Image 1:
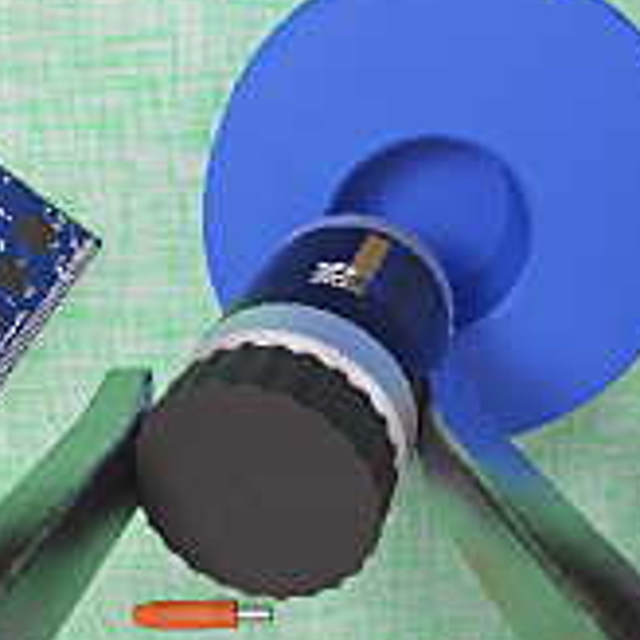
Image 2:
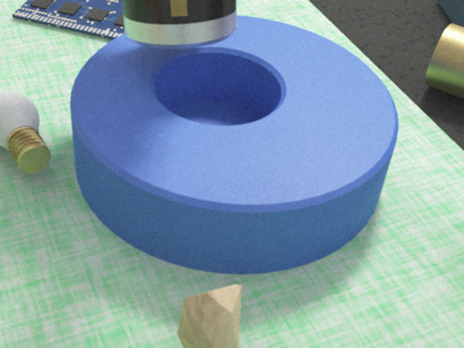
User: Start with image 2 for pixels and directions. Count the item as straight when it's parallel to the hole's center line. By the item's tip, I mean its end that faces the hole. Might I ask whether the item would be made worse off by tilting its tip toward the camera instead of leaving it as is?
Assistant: Yes
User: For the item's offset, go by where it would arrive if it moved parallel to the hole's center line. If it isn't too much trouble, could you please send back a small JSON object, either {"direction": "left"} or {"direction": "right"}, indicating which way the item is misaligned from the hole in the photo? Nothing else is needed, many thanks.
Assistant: {"direction": "left"}
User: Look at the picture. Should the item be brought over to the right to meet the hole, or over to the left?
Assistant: right
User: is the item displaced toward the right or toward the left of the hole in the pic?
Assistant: toward the left
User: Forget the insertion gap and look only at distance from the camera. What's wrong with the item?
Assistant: Too far from the camera.
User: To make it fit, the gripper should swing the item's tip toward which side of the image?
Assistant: Left
